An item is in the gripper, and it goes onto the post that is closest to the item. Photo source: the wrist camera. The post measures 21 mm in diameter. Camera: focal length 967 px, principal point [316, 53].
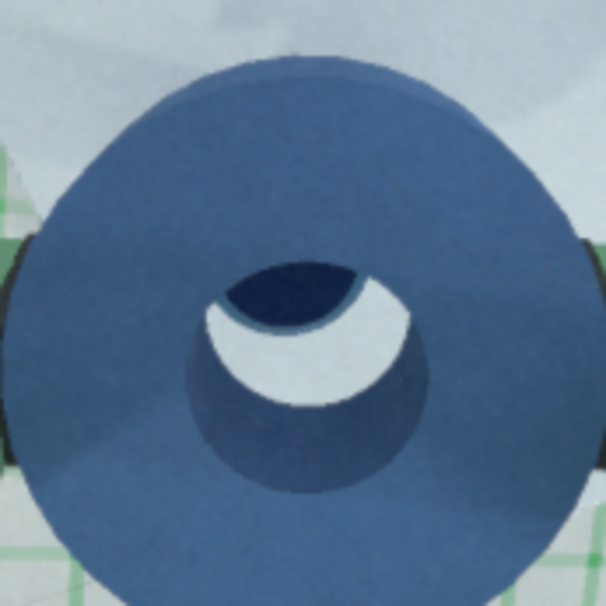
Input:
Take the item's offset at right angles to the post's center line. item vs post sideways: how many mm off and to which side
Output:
1.3 mm, right
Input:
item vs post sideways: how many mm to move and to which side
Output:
1.3 mm, left
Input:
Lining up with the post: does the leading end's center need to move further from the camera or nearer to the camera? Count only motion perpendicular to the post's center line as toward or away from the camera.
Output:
nearer
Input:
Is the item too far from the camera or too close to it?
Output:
Too far from the camera, by 1.0 mm.
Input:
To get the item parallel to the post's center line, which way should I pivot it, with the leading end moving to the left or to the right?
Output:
left
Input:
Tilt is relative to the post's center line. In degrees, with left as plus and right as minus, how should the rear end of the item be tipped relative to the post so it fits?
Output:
-4°
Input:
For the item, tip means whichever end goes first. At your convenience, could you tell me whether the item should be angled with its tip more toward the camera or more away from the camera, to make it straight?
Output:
Toward
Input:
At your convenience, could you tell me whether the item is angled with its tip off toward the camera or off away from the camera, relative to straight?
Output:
Away
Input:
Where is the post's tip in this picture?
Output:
[287, 260]
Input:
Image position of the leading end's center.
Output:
[307, 308]
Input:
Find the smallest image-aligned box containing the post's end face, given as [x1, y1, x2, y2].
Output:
[215, 191, 359, 328]
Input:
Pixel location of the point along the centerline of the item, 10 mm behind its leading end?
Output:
[307, 347]
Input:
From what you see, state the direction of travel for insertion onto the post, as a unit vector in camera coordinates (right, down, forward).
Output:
[-0.09, -0.16, 0.98]
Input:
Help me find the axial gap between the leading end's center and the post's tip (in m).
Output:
0.0118 m
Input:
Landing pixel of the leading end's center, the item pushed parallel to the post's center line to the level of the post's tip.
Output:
[299, 266]
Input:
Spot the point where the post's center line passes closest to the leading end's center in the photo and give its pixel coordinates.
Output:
[294, 301]
